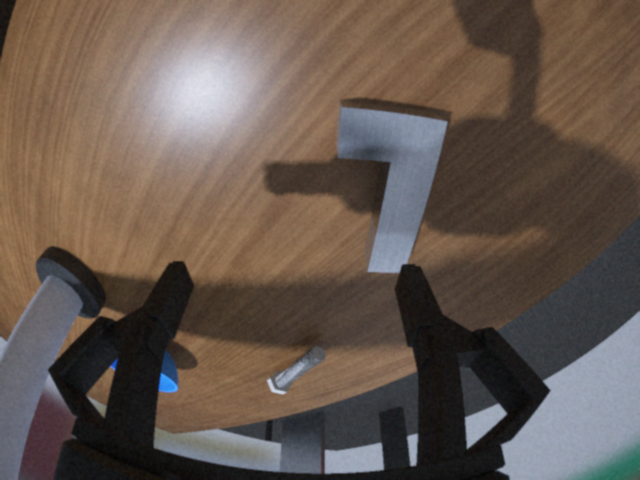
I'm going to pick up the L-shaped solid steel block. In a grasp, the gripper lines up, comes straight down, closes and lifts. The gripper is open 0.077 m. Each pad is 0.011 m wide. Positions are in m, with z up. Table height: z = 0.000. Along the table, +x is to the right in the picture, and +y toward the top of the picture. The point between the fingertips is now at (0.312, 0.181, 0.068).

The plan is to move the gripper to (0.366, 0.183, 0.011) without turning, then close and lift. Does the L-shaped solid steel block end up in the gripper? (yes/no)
yes

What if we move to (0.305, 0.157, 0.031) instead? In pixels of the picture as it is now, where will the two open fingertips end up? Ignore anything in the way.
(215, 255) and (361, 257)

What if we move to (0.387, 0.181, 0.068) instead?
(391, 275) and (544, 269)

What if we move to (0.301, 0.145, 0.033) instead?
(212, 274) and (351, 277)

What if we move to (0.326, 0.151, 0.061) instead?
(243, 310) and (410, 311)

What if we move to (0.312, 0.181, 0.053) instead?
(202, 247) and (390, 249)

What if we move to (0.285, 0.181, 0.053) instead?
(149, 248) and (322, 251)

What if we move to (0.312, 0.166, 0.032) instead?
(222, 242) and (377, 244)

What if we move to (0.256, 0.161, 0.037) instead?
(135, 255) and (263, 259)
